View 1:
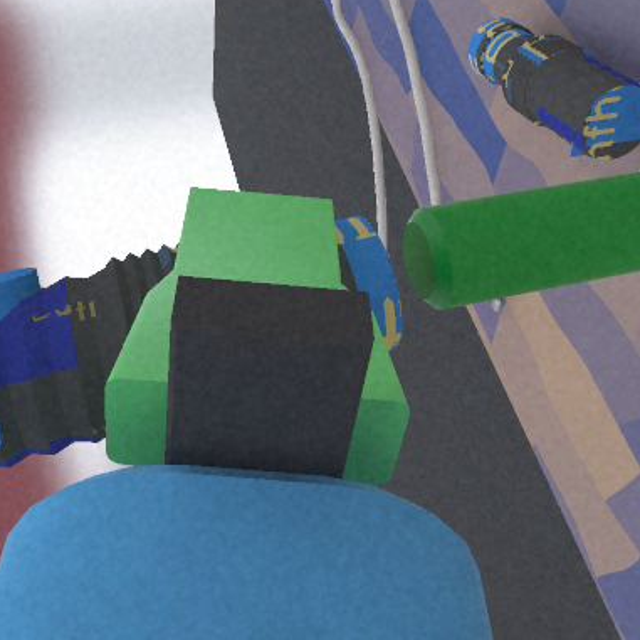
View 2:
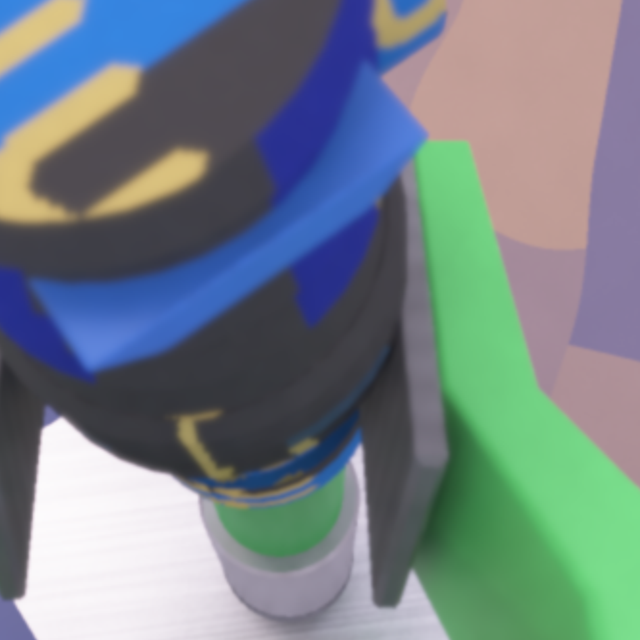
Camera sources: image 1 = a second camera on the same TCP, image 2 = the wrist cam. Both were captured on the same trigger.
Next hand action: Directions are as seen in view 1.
Tilt the gripped piece's back end 4° up in the image, pivoting on its leading end. Shift the gripped piece 2.0 mm up in the image and 1.2 mm away from the camera. Then push it straight on.
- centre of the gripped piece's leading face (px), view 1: (374, 281)
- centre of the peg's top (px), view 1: (418, 260)
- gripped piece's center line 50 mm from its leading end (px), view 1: (51, 365)
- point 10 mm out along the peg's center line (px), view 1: (359, 270)
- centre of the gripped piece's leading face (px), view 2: (253, 388)
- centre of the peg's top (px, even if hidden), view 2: (263, 390)
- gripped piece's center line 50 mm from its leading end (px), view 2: (146, 142)
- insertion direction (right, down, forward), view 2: [0.11, 0.35, 0.93]
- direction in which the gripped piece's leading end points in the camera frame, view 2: [0.17, 0.31, 0.93]
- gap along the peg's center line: 8.2 mm
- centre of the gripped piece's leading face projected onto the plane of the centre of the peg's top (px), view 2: (257, 413)
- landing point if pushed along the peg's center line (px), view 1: (423, 272)
